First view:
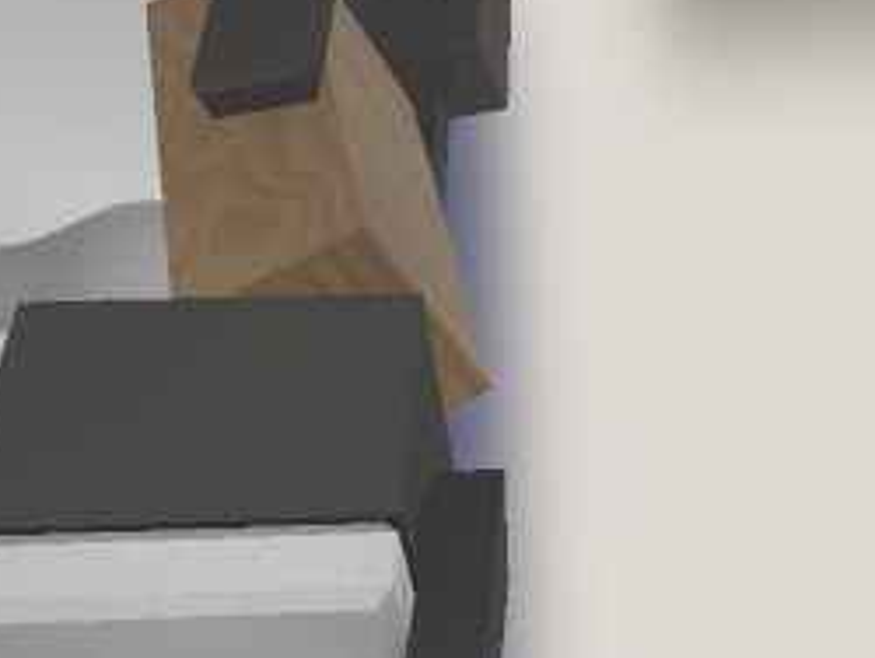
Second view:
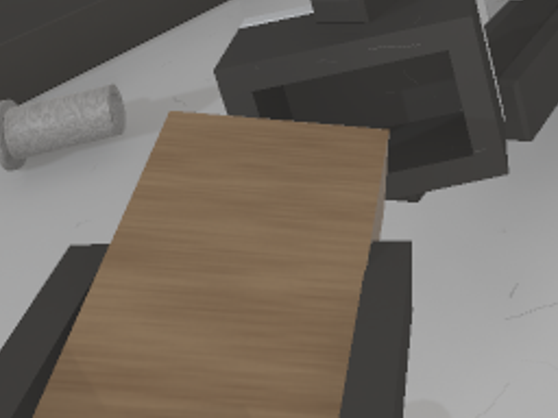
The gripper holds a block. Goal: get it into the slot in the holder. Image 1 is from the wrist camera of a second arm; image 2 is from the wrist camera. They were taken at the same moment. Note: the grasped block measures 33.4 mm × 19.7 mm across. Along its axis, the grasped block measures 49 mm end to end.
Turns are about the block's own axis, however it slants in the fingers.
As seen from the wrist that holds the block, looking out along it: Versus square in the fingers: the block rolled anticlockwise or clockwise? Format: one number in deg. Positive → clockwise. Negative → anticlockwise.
5
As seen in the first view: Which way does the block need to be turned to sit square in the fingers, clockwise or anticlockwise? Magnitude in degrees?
Clockwise, 5°
